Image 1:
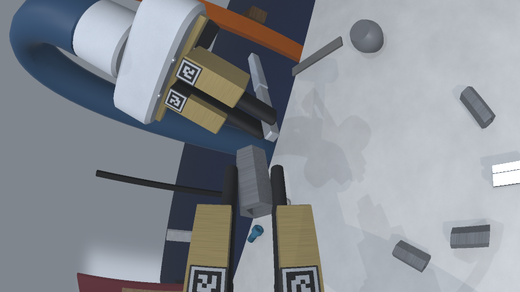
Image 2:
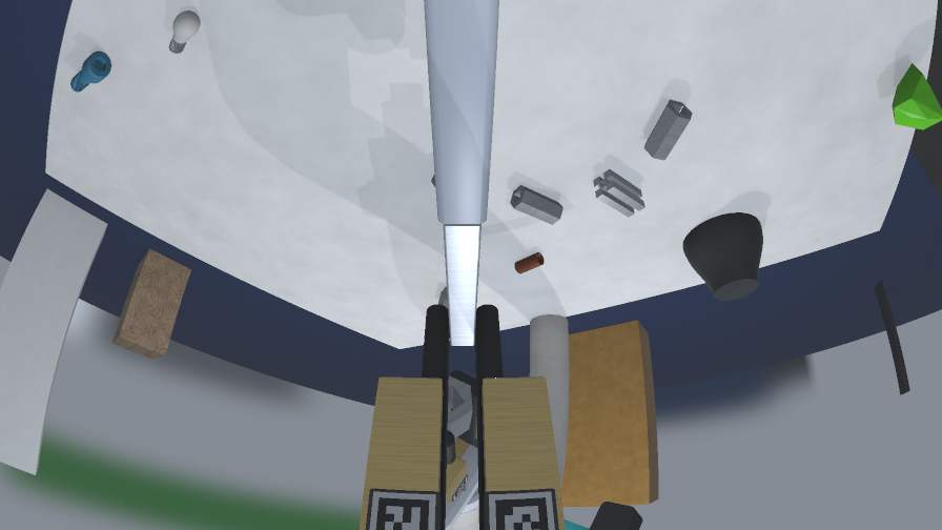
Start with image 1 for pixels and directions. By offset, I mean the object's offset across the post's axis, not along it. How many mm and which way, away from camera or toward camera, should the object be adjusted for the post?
8.4 mm away from the camera.
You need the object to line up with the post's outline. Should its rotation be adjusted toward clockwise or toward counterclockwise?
It should be adjusted toward counterclockwise.
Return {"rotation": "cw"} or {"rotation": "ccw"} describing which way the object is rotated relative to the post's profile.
{"rotation": "cw"}
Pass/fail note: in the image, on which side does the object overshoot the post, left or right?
Left
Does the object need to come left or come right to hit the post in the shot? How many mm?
Right, 19.0 mm
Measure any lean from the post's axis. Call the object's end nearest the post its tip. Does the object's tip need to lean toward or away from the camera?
It needs to lean away from the camera.
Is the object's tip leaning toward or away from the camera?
It's leaning toward the camera.
